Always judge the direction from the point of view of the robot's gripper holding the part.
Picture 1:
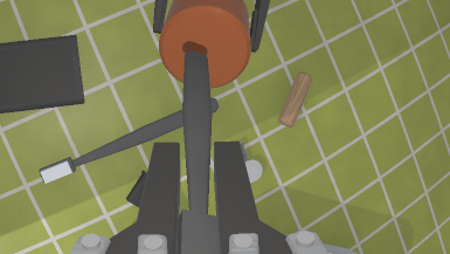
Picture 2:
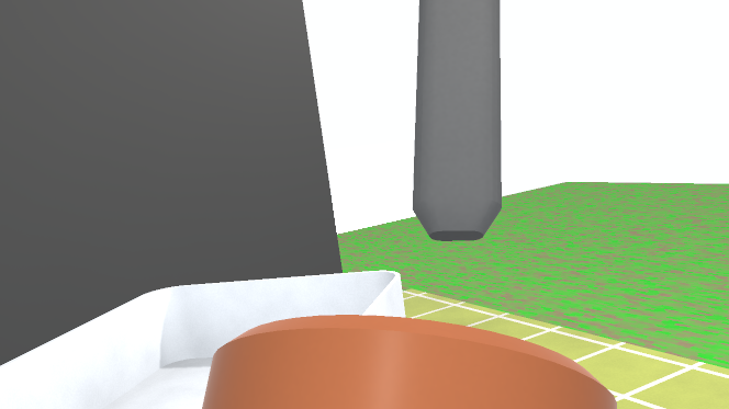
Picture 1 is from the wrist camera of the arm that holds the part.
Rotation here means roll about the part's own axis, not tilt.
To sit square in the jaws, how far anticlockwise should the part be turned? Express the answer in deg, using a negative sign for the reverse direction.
18
